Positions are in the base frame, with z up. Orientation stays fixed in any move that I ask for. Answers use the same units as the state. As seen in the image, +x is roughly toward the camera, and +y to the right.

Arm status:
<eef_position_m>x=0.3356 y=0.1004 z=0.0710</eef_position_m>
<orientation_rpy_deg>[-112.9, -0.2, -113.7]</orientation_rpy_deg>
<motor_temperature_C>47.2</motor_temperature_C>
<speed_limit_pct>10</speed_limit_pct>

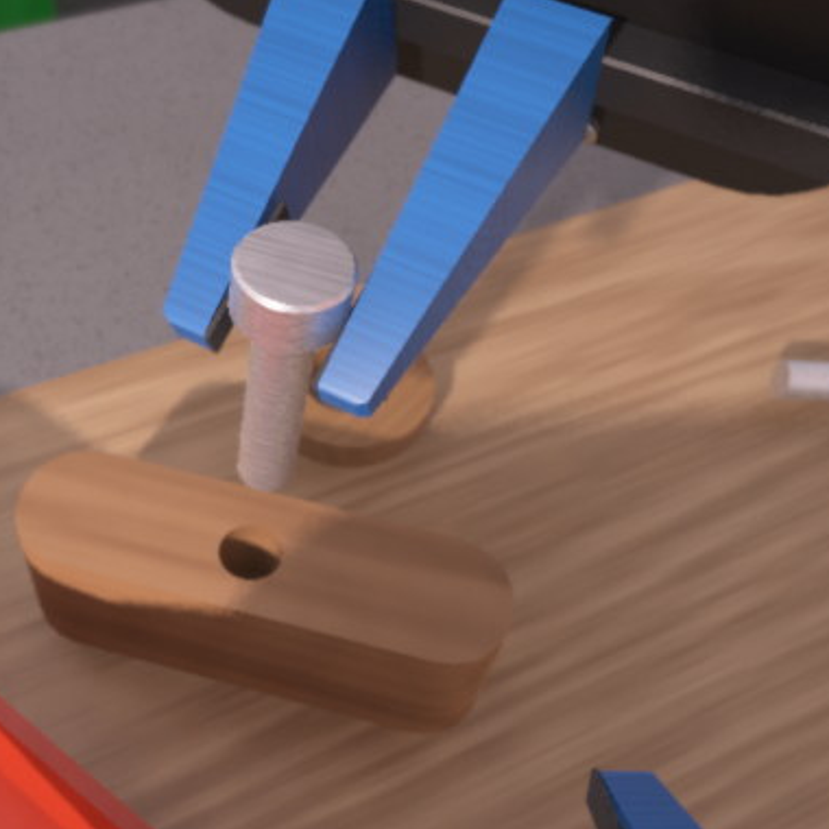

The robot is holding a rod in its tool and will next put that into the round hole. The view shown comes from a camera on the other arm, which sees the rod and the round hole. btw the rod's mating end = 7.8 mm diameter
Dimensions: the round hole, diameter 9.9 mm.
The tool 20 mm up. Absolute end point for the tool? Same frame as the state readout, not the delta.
x=0.3356 y=0.1004 z=0.0910

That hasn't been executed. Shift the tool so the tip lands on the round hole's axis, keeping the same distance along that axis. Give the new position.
x=0.3393 y=0.0990 z=0.0710
